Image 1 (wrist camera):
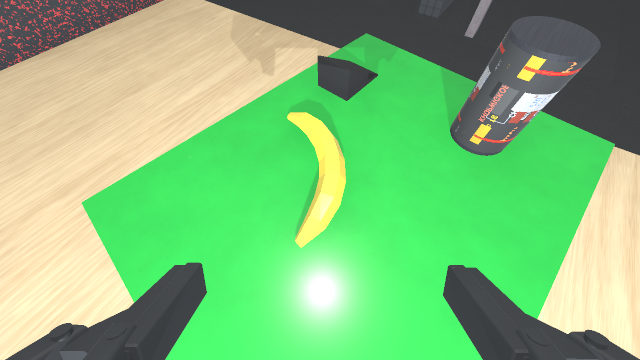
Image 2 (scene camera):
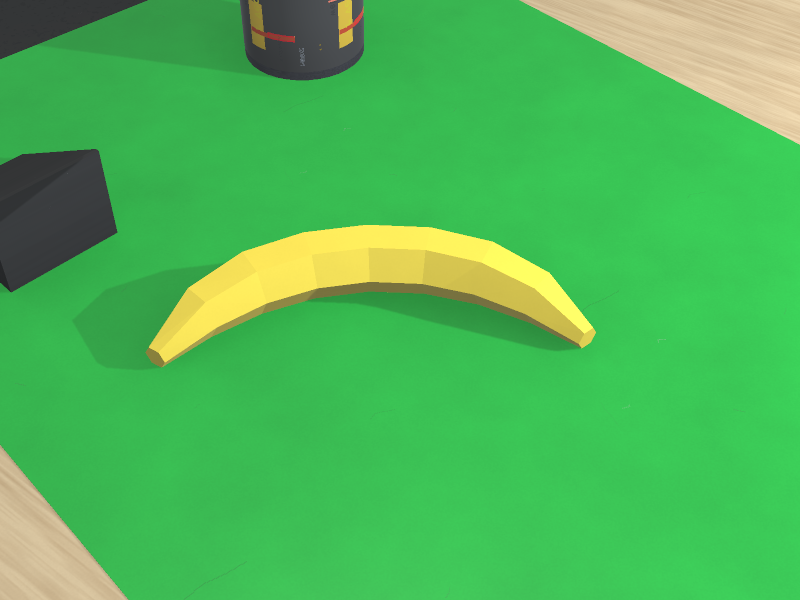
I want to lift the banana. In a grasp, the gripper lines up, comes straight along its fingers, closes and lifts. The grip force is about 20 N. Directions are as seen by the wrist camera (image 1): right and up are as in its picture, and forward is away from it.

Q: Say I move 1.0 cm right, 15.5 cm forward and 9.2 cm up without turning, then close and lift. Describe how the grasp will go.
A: The fingers miss it, and close on air.
